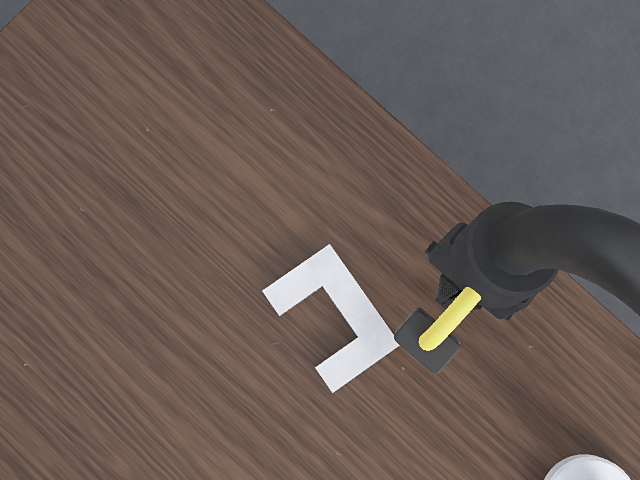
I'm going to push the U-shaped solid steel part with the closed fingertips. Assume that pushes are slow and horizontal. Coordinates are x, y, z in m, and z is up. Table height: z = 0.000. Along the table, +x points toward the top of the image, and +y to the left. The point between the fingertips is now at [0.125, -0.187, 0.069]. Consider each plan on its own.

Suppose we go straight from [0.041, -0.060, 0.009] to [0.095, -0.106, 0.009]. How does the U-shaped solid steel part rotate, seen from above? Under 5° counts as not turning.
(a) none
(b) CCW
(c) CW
b

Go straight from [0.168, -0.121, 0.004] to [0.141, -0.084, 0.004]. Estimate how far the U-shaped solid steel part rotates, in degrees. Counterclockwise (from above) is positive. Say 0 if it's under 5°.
19

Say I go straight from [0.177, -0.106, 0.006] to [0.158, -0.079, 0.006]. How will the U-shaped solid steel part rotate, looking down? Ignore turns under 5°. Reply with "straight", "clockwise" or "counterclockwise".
counterclockwise

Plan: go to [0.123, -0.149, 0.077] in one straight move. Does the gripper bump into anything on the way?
No

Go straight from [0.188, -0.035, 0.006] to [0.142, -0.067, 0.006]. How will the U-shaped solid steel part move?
It slides along with almost no turn.

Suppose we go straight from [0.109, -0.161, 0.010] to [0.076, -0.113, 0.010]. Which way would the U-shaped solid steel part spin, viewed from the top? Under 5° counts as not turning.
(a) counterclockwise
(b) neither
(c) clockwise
c

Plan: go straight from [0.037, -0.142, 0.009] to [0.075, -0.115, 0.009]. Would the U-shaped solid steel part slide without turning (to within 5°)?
Yes.

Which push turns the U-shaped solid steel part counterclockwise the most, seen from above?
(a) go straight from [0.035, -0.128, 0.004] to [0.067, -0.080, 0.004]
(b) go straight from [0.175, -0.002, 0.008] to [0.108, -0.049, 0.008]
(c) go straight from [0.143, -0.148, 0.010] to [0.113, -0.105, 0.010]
(b)

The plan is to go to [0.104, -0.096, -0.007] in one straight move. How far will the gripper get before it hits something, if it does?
About 0.085 m

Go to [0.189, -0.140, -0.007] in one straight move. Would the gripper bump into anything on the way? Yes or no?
Yes
